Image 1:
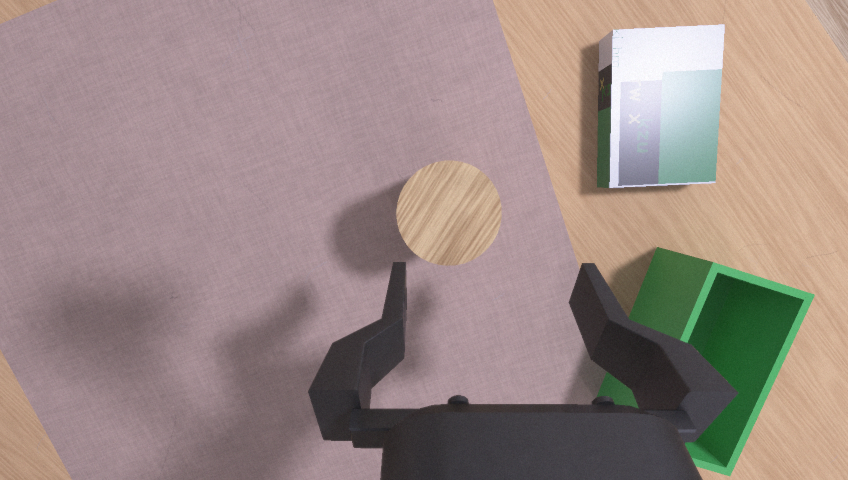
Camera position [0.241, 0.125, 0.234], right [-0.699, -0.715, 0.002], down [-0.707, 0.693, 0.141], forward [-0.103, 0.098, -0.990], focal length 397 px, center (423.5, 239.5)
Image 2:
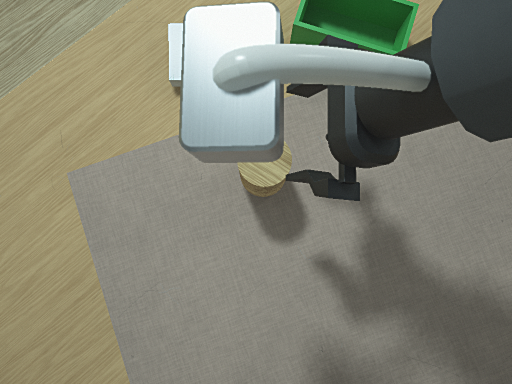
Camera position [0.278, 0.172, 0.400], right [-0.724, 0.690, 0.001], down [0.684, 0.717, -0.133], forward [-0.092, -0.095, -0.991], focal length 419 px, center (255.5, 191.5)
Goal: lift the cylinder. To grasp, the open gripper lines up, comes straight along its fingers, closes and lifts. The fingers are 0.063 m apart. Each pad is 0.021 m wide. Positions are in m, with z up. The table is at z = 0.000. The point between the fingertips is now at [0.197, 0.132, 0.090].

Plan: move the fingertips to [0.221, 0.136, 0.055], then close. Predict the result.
It's held firmly, and lifts cleanly.

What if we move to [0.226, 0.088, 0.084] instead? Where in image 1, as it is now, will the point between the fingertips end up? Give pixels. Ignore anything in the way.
[520, 141]

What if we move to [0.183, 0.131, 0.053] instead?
[498, 281]
